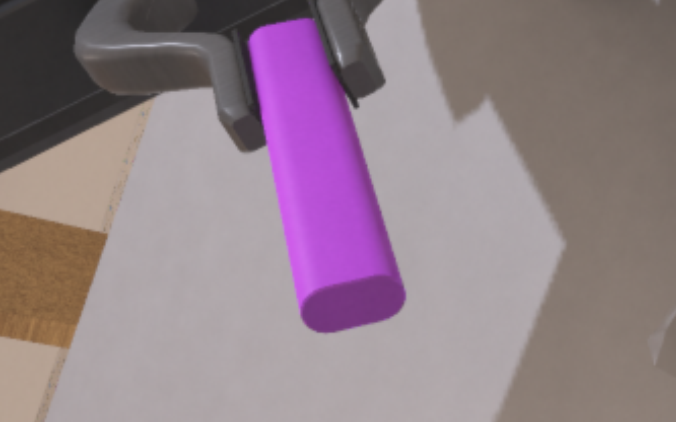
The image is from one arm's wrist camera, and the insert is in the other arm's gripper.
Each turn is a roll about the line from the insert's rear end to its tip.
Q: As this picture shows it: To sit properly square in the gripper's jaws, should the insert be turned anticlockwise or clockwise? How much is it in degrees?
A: 16° anticlockwise
